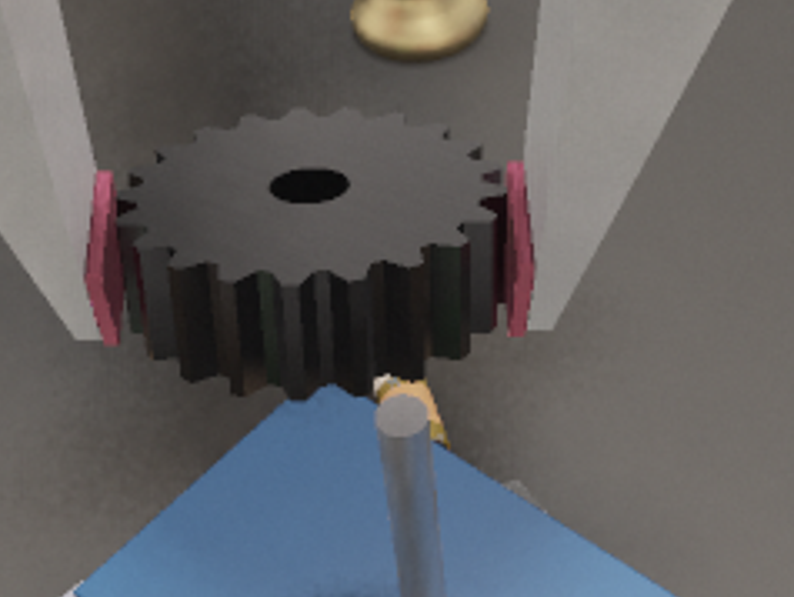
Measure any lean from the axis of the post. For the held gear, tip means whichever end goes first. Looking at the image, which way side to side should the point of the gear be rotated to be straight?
Right
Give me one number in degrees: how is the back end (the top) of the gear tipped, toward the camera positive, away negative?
-16.4°
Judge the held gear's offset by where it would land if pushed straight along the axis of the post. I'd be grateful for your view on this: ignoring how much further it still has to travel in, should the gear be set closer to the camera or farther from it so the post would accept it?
farther
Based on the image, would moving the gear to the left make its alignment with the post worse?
Yes
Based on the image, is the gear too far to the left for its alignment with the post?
Yes
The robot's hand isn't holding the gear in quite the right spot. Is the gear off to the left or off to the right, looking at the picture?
It's off to the left.
